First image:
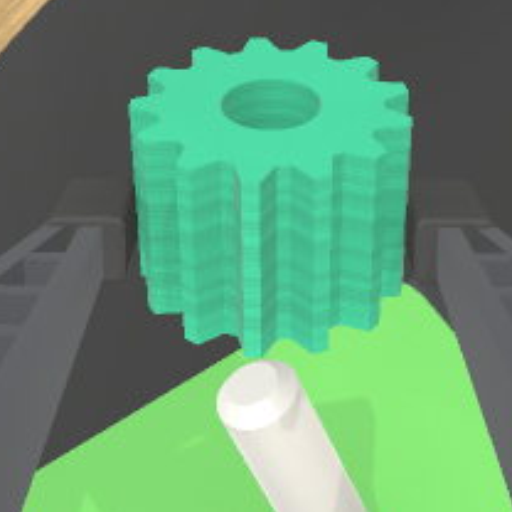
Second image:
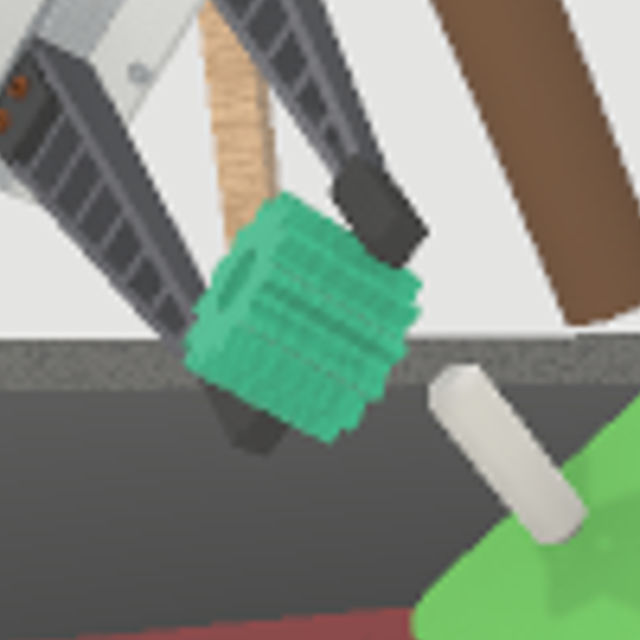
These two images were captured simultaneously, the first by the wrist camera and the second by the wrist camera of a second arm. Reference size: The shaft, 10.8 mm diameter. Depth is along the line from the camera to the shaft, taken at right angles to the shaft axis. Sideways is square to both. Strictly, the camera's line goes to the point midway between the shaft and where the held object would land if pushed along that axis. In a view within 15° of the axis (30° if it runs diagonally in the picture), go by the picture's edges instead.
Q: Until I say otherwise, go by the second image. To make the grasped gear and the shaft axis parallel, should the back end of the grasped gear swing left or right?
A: Right
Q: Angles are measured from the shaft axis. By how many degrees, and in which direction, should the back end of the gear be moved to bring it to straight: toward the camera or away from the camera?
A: 2°, away from the camera
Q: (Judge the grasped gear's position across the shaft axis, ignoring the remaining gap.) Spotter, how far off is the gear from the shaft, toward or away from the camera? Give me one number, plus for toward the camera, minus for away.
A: +3.6 mm
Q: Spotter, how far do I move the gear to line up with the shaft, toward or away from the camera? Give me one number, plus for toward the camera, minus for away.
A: -3.6 mm
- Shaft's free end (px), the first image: x=251, y=383
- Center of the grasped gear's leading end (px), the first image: x=272, y=271
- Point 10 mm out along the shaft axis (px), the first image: x=222, y=330
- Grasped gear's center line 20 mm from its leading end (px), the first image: x=271, y=127
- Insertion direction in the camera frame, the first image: [0.33, 0.73, 0.60]
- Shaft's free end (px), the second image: x=446, y=377
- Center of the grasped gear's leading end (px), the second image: x=366, y=356
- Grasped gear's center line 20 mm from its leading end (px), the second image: x=254, y=290
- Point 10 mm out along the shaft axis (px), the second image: x=409, y=330
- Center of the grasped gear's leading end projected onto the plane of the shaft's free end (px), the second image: x=412, y=413
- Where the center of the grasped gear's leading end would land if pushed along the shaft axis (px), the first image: x=304, y=336
